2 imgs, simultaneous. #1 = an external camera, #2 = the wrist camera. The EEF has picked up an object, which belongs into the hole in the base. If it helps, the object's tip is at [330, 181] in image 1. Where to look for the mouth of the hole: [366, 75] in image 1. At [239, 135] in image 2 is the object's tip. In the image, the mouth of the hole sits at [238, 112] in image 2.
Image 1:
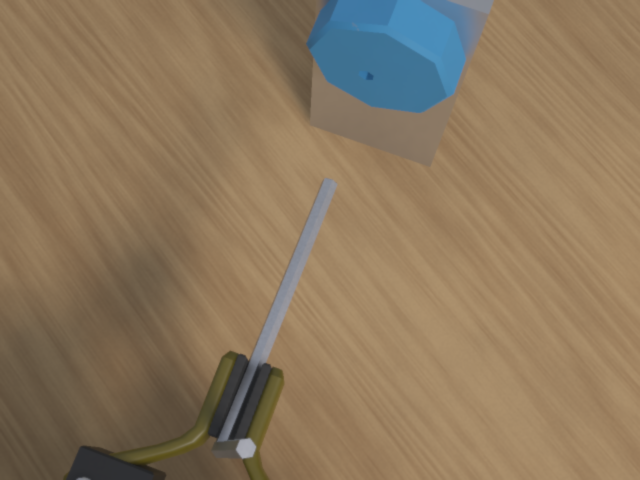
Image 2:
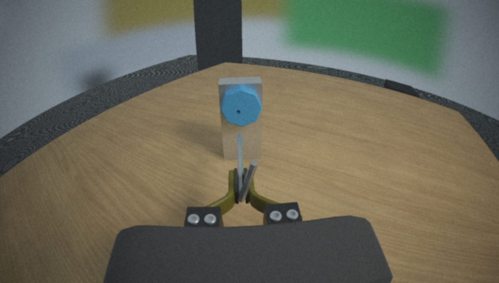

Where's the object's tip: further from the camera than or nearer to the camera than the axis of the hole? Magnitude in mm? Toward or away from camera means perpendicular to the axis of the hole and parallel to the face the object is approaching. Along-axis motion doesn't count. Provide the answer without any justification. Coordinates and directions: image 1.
9.4 mm further
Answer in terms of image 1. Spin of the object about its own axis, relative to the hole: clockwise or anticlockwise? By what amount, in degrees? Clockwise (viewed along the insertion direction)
Hard to tell from this view: probably between 25 degrees clockwise and 4 degrees anticlockwise. I'd look again from closer, or from another side.
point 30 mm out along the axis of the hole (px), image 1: [323, 181]
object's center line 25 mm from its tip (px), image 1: [293, 272]
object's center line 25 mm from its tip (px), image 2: [240, 153]
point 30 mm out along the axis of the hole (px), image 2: [238, 128]
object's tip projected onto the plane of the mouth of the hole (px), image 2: [239, 121]
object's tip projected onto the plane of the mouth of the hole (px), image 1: [364, 94]
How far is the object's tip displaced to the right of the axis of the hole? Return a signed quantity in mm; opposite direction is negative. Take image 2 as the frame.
+0.4
